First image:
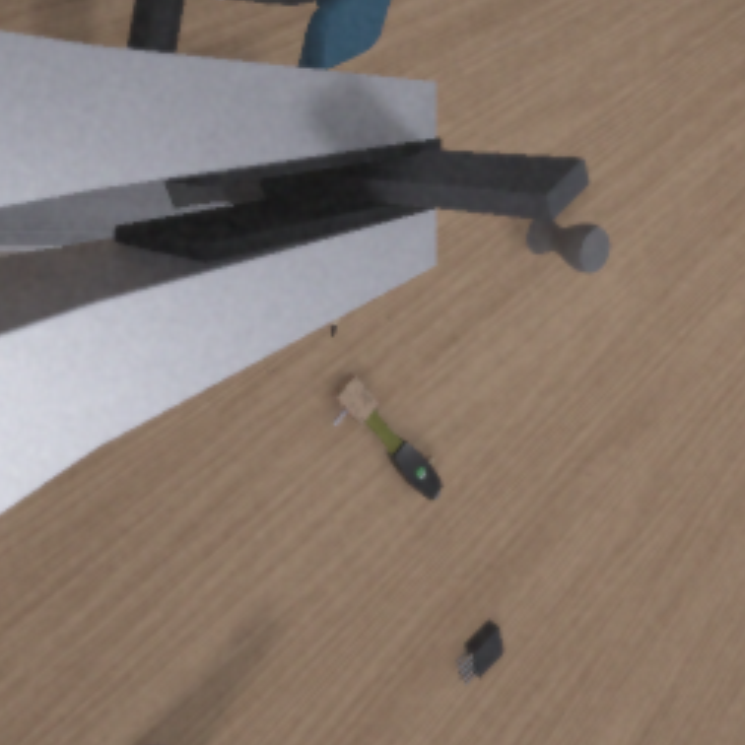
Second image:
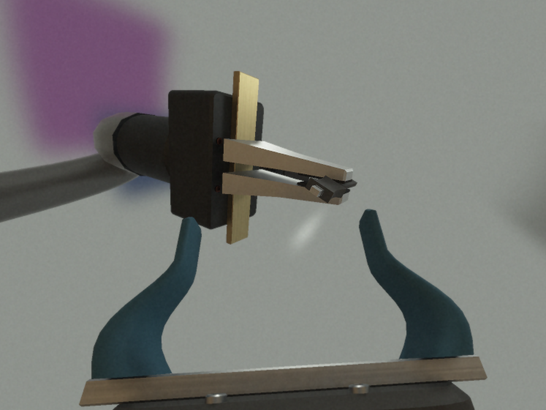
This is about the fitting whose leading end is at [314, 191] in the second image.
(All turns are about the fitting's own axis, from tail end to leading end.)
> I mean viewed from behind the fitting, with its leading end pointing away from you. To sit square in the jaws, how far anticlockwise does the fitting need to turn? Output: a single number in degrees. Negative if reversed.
-21
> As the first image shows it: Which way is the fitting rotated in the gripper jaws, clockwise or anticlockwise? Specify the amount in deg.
Anticlockwise, 21 degrees
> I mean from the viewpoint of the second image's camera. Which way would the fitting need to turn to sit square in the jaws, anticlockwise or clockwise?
Anticlockwise
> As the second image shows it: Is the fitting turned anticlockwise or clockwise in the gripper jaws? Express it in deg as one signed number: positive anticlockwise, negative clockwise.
-21
